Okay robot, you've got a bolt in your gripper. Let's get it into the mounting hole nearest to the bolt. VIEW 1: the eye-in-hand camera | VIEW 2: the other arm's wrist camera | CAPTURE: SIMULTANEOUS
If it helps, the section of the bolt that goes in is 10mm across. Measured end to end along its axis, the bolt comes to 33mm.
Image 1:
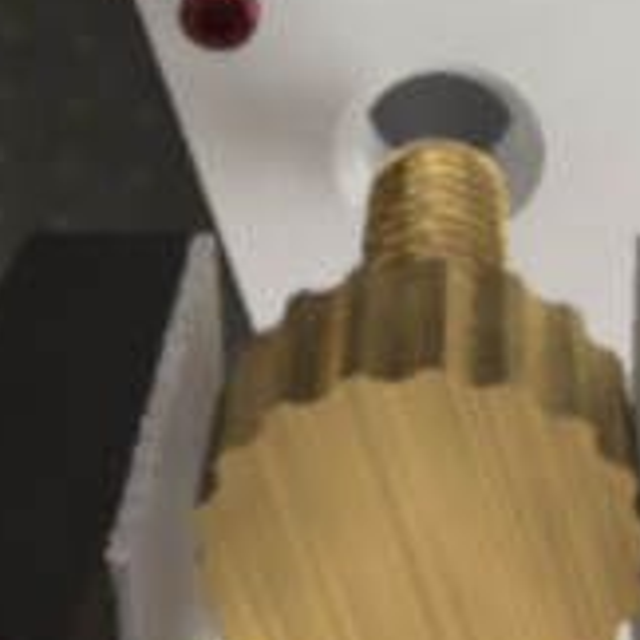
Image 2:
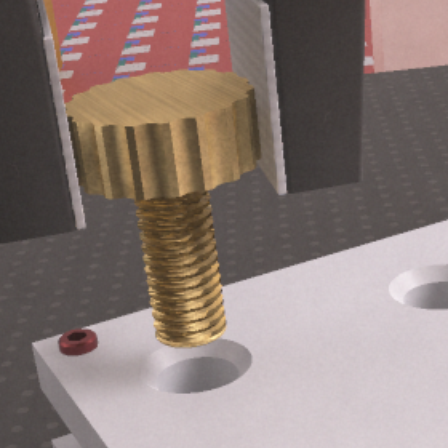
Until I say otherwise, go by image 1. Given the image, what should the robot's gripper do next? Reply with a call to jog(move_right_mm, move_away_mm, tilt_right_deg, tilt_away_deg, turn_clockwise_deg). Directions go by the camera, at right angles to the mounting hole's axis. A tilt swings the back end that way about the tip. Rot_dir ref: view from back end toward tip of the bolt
jog(0.0, -0.2, 0, 0, 0)
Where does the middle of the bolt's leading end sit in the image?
[437, 196]
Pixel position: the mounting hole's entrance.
[438, 154]
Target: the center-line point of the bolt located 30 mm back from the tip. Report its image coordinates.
[423, 519]
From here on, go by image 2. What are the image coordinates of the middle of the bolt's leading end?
[191, 332]
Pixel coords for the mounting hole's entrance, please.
[195, 364]
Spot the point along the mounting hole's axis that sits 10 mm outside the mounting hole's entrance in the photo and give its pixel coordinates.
[186, 298]
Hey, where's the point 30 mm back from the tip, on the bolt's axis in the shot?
[160, 118]
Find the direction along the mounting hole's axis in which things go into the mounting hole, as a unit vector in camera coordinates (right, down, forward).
[0.11, 0.91, 0.41]
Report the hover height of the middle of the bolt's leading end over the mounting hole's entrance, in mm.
5.1 mm
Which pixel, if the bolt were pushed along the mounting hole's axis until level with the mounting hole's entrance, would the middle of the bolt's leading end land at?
[195, 365]
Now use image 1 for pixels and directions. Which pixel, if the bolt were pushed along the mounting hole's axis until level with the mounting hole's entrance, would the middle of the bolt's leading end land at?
[438, 157]
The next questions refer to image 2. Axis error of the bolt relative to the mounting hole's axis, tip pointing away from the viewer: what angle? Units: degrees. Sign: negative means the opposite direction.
0
